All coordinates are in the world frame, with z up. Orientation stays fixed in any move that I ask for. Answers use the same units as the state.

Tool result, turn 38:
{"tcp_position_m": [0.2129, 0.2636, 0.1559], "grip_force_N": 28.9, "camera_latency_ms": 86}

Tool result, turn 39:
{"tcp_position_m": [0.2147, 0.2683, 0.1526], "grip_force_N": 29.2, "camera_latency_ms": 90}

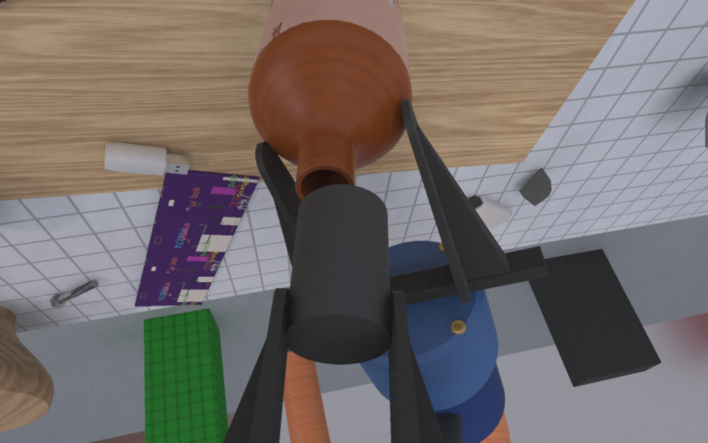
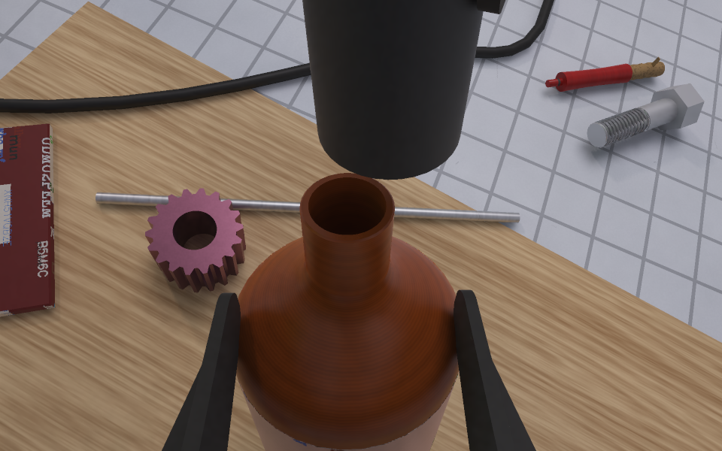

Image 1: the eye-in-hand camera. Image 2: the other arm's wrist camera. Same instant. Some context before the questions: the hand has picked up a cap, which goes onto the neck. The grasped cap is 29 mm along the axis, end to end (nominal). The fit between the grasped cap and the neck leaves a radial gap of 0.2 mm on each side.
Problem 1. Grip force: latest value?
29.2 N

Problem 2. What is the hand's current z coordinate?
0.1526

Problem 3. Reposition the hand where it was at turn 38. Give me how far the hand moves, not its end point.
[-0.0018, -0.0047, 0.0033]

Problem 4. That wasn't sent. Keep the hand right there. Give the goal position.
[0.2147, 0.2683, 0.1526]
